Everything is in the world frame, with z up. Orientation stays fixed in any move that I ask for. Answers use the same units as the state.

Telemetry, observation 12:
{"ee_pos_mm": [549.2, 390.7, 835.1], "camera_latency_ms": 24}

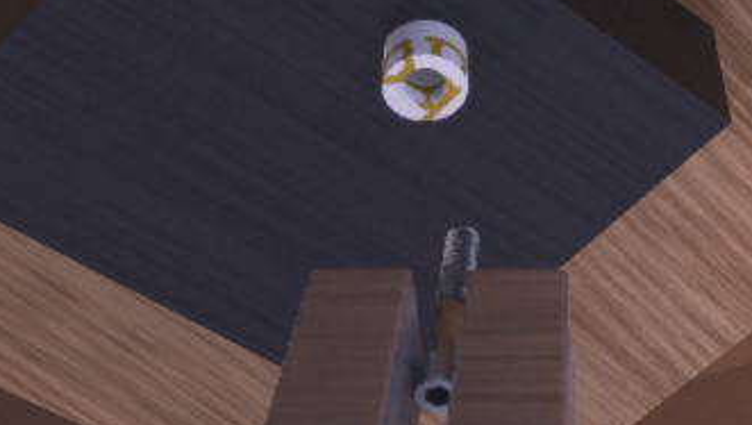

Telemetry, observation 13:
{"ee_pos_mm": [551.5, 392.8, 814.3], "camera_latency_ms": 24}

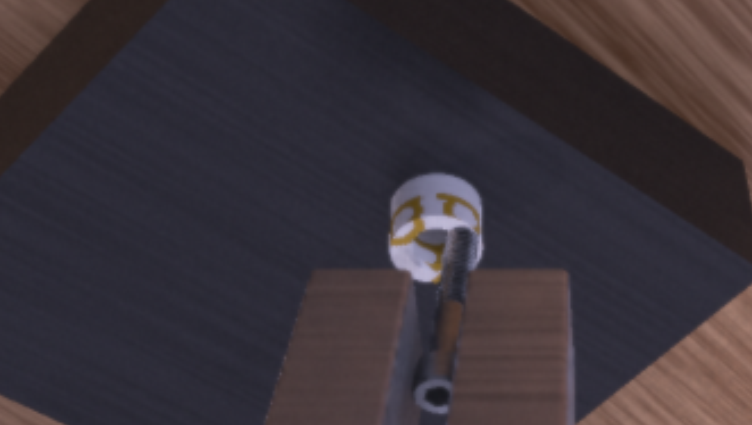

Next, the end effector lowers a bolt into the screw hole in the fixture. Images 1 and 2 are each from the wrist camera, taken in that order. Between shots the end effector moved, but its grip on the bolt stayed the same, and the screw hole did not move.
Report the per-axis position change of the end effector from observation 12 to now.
[2.3, 2.1, -20.8]
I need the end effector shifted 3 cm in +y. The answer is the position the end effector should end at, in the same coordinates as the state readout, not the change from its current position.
[551.5, 422.8, 814.3]
